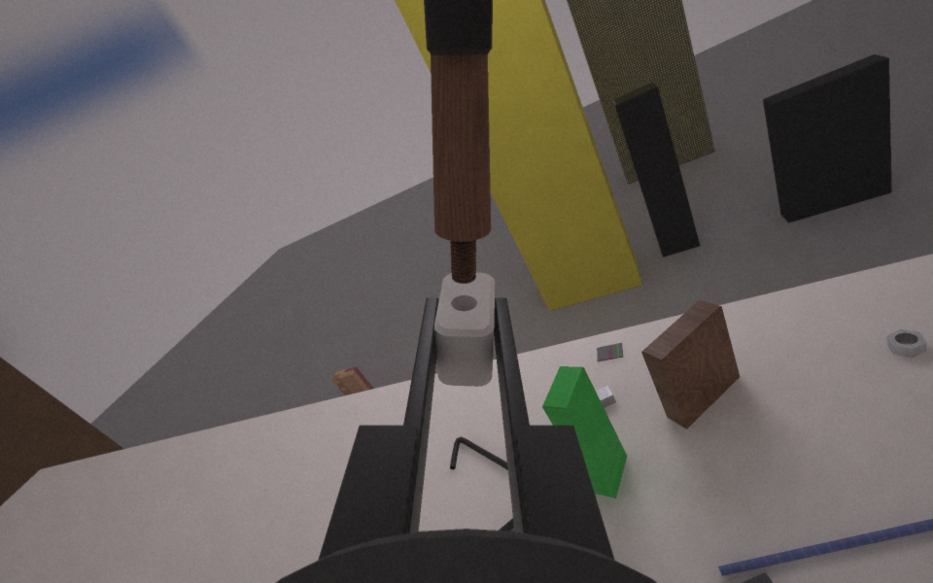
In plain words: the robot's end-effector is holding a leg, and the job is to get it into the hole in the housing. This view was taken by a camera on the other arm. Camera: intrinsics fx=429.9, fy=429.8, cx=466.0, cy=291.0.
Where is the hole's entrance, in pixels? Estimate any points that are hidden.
(464,303)

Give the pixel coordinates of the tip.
(463,277)

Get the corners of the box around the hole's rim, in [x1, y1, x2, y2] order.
[451, 295, 477, 311]

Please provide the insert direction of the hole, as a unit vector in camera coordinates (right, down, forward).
[0.01, 0.81, 0.59]

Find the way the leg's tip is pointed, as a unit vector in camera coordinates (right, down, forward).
[0.01, 0.83, 0.55]

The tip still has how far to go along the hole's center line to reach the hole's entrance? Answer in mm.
10.3 mm

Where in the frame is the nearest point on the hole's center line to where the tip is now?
(463,282)

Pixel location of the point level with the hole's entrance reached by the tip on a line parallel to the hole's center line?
(464,298)

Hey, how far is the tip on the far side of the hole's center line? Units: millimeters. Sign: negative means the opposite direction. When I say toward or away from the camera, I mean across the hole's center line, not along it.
3.1

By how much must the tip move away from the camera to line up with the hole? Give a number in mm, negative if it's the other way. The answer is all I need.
-3.1

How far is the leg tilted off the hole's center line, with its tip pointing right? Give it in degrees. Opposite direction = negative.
0.2

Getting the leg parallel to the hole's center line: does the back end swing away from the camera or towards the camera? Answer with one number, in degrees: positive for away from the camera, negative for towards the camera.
-2.4

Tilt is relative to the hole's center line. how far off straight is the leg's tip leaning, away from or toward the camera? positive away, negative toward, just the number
-2.4°
